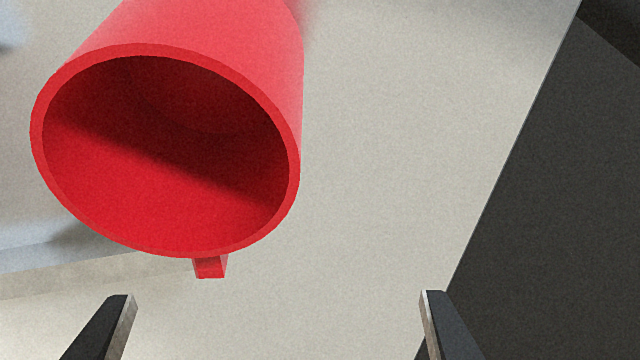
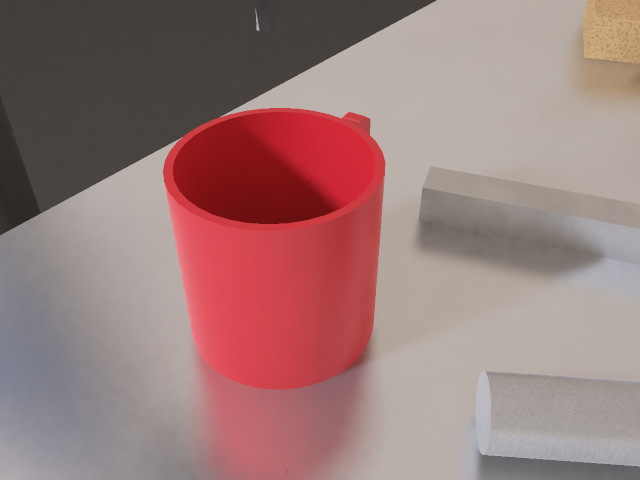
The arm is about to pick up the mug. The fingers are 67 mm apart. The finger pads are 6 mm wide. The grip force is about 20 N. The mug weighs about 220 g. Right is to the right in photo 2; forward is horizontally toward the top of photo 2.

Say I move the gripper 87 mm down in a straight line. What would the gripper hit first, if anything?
Nothing
